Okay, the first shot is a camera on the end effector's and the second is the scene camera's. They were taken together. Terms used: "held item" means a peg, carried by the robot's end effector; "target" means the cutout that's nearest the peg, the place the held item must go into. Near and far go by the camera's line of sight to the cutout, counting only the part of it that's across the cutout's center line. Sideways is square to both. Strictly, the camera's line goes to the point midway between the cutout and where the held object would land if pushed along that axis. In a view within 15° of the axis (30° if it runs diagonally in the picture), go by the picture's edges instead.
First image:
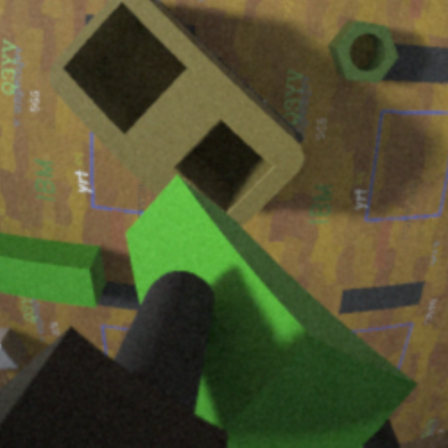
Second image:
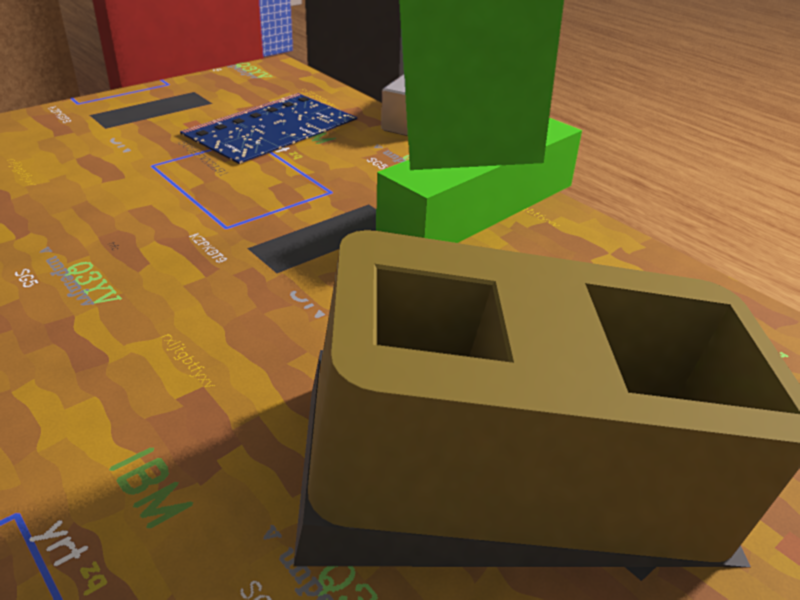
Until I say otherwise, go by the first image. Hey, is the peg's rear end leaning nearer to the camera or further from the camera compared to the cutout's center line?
Nearer

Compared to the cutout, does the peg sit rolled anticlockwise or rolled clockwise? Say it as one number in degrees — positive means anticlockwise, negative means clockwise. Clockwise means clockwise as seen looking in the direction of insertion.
1

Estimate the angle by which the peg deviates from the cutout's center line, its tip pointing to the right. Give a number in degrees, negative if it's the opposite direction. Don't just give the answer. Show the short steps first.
Tip at (182, 227)
50 mm back along its center line: (211, 278)
If it were straight, that would be at (156, 282)
The difference has a component of 49.5 px to the right
At about 3.15 px/mm, that's 49.5 / 3.15 = 15.7 mm
Its rear end leans asin(15.7 / 50) = 18° that way, so its tip points to the left
So: -18

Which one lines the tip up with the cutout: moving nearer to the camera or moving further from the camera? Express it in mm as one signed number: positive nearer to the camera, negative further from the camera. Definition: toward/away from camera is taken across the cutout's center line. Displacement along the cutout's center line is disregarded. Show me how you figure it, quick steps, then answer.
The first image: tip at (182, 227), cutout at (223, 167)
The second image: tip at (471, 124), cutout at (439, 310)
Let g be the gap along the axis, d the offset away from the first image's camera, and s the offset to the right in the first image
s ≈ -7.2 mm
In the first image it looks 31.0 mm out along the axis: 0.26 g + 0.96 d + 0.06 s = 31.0
In the second image it looks 50.4 mm out along the axis: 0.81 g + 0.48 d - 0.32 s = 50.4
Solving: g = 47.6 mm, d = 19.8 mm
So: 19.8

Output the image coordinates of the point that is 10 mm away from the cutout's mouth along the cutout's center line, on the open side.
(222, 172)

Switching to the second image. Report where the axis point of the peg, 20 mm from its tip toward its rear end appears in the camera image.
(472, 59)

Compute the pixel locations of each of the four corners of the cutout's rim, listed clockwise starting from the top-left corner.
(377, 265), (493, 282), (510, 359), (376, 342)

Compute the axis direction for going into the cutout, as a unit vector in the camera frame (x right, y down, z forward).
[-0.18, 0.79, 0.58]

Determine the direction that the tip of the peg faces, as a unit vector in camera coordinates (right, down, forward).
[0.06, 0.62, 0.78]

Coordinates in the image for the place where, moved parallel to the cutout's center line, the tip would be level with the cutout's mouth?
(434, 268)

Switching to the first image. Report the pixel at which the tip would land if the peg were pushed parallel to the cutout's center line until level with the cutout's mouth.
(197, 195)
